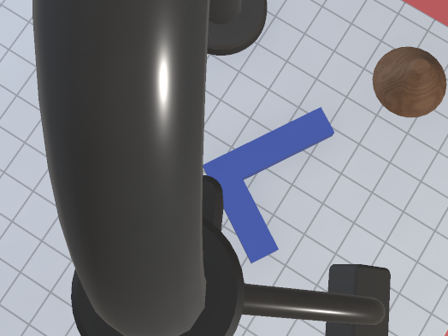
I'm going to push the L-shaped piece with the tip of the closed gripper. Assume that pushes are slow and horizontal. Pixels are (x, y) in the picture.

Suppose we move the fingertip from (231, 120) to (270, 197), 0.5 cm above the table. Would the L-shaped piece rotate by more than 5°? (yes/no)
no
